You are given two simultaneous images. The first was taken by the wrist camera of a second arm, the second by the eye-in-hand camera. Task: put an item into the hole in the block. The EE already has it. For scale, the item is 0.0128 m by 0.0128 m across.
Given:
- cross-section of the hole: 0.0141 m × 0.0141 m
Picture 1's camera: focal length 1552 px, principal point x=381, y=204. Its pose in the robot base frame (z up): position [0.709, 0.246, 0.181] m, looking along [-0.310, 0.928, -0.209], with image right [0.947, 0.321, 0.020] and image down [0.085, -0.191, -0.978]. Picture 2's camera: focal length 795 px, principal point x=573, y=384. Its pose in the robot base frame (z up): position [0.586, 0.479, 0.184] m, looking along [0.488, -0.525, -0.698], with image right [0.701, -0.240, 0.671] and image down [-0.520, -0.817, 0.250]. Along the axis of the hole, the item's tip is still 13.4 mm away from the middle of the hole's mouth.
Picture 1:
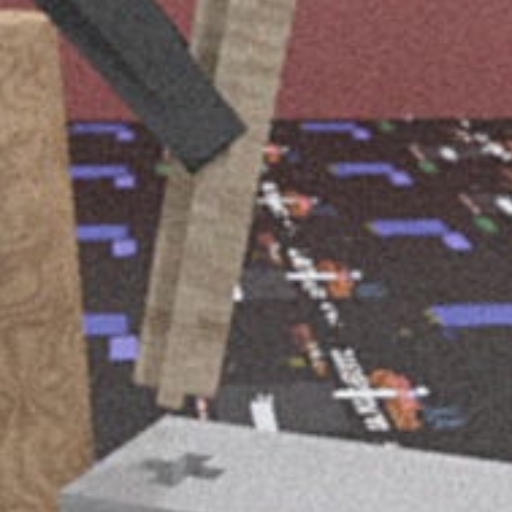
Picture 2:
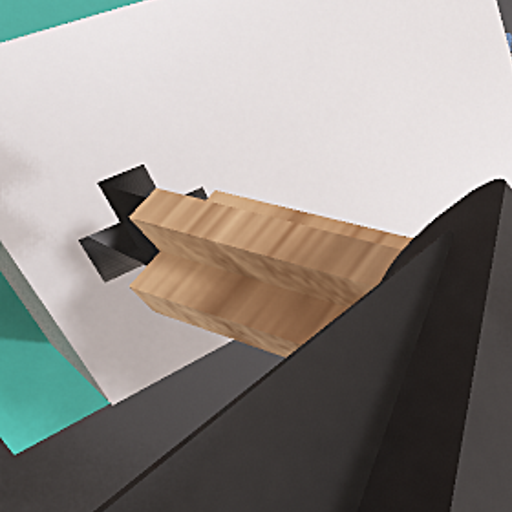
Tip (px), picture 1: x=174, y=387
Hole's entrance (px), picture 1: x=180, y=469
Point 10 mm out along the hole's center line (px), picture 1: x=180, y=409
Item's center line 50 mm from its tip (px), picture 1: x=226, y=111
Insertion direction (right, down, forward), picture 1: [-0.02, 0.98, 0.21]
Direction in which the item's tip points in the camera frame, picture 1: [-0.21, 0.85, 0.48]
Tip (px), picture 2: x=179, y=248
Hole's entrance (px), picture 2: x=154, y=233
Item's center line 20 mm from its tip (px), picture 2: x=332, y=293
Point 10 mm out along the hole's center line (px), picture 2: x=184, y=245
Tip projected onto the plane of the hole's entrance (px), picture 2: x=139, y=232
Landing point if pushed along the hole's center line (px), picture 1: x=175, y=466
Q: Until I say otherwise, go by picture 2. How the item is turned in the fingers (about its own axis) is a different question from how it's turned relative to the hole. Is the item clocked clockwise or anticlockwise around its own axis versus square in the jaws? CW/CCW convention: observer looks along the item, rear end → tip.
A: Anticlockwise
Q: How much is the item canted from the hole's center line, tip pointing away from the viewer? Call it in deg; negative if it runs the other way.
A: -20
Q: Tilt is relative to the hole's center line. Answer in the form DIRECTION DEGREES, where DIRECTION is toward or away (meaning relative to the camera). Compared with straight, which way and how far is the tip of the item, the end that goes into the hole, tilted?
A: toward 20
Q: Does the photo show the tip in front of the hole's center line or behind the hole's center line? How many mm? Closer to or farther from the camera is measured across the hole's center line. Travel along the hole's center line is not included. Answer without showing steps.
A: In front, 1.5 mm
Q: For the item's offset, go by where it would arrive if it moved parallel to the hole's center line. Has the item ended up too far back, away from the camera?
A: No
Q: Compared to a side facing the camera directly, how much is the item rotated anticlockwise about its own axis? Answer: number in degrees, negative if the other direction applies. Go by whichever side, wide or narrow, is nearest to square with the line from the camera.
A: -29
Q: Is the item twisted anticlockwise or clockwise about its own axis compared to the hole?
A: Anticlockwise
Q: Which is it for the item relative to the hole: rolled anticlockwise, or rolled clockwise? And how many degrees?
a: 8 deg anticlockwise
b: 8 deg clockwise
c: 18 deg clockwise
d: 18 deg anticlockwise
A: d
